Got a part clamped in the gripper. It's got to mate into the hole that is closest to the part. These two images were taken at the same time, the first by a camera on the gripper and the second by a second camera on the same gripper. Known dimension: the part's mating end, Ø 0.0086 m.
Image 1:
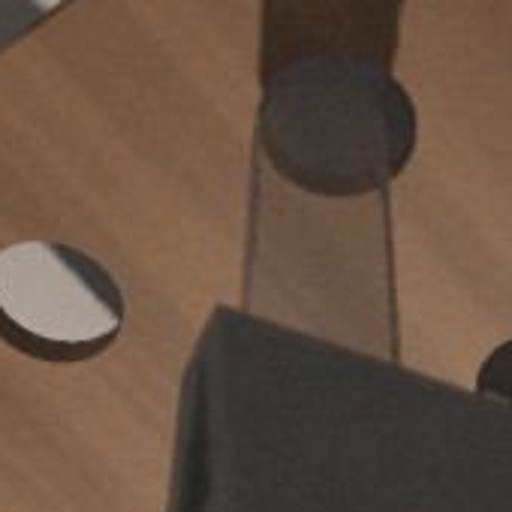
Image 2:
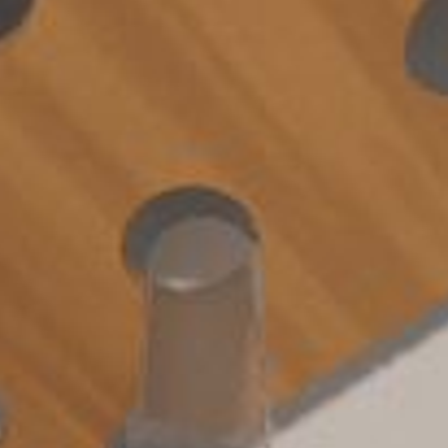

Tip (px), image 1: (319, 133)
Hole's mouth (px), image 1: (336, 127)
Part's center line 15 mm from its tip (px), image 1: (319, 265)
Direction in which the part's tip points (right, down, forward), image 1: [0.01, -0.58, 0.81]
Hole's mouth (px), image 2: (190, 248)
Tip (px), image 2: (204, 263)
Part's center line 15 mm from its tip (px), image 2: (202, 375)
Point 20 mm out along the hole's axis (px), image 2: (215, 403)
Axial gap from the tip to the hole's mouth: 1.7 mm
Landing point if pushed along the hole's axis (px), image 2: (202, 251)
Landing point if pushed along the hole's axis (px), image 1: (322, 121)
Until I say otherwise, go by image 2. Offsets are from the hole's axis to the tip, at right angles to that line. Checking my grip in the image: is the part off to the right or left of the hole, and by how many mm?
Right, 0.9 mm
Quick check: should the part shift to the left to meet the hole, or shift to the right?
It should shift to the left.
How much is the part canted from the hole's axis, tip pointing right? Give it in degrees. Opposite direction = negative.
5
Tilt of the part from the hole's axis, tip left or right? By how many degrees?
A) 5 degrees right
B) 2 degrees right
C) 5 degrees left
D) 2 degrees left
A
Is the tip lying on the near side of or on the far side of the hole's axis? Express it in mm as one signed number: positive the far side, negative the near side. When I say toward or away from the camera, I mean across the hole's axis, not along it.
0.5
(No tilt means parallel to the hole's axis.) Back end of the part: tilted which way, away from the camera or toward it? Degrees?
Toward the camera, 2°
